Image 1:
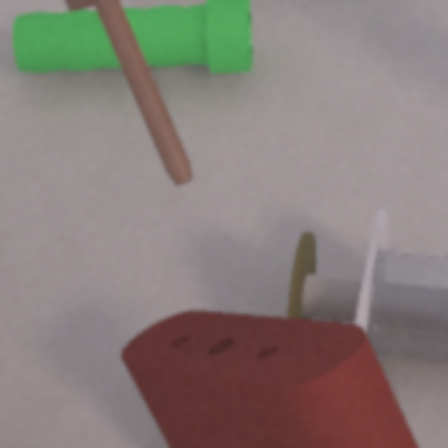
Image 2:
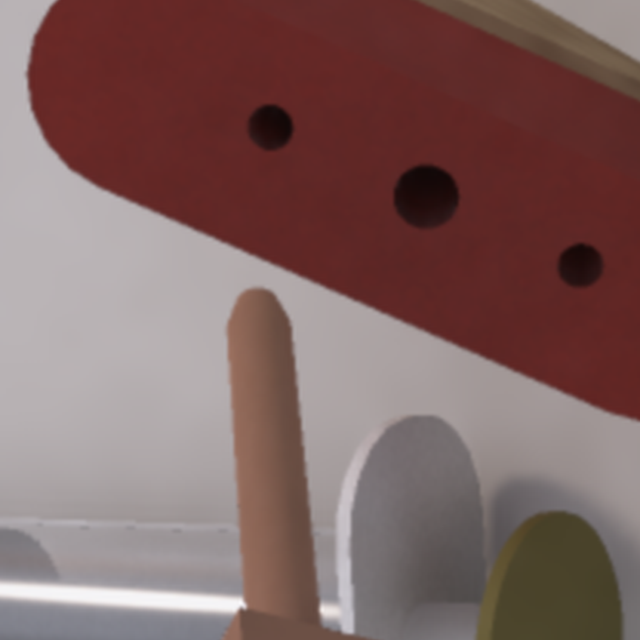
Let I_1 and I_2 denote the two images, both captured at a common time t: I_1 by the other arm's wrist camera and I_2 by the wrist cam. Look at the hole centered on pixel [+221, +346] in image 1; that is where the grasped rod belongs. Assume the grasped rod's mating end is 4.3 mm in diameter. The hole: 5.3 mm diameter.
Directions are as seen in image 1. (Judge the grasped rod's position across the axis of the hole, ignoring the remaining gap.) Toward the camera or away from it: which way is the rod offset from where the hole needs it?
Toward
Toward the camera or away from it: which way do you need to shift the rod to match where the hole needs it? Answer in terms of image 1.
Away
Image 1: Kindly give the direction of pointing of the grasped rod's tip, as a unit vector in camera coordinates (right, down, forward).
[0.40, 0.91, -0.08]
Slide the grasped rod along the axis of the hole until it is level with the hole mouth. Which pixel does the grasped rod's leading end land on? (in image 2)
(310, 186)
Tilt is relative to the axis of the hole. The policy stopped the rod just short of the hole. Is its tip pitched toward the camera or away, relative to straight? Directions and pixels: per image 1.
Its tip is pitched toward the camera.
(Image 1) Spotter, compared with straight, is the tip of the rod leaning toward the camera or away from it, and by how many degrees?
Toward the camera, 21°
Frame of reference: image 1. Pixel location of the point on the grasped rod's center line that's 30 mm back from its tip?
(114, 19)
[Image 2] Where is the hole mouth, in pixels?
(426, 197)
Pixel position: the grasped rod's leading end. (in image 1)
(184, 182)
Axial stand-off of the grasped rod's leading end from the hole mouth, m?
0.031 m
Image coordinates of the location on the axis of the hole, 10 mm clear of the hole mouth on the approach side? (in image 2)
(417, 231)
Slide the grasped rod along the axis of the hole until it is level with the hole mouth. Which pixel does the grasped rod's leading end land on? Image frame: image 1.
(262, 340)
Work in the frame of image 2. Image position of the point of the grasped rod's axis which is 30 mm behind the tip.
(283, 620)
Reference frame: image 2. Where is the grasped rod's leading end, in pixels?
(257, 305)
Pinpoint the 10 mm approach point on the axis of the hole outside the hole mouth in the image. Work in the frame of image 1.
(197, 299)
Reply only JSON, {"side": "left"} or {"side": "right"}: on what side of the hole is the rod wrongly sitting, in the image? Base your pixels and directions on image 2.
{"side": "left"}
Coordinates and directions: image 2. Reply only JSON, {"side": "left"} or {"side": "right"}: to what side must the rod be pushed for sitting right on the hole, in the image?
{"side": "right"}
